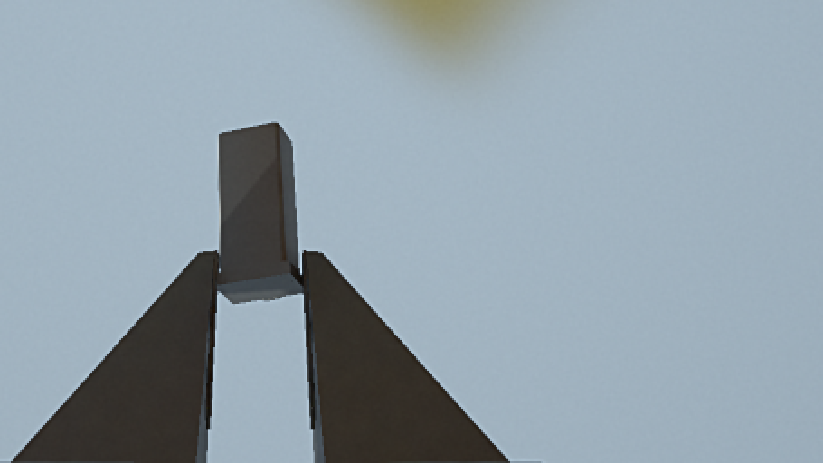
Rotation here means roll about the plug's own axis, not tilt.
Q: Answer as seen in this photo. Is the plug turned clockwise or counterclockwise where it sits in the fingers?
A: Counterclockwise
